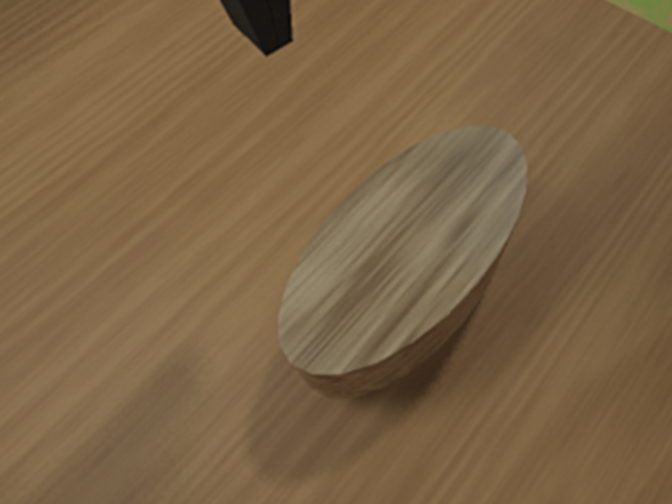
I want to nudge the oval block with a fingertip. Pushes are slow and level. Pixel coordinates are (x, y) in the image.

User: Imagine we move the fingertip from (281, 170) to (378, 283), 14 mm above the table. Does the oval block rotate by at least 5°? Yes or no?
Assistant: Yes
